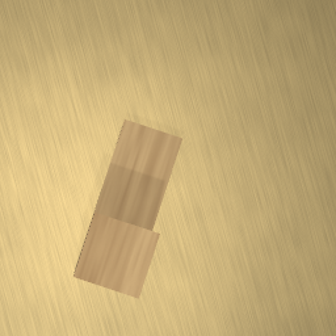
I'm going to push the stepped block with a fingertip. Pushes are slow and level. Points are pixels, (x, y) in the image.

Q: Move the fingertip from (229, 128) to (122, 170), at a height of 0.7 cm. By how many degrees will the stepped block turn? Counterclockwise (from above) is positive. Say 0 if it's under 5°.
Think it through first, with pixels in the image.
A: In the image, it goes mostly left.
The center of mass is at (119, 236).
The push's line passes above the center of mass.
Pushing left, above the center of mass, turns it counterclockwise.
Answer: 29
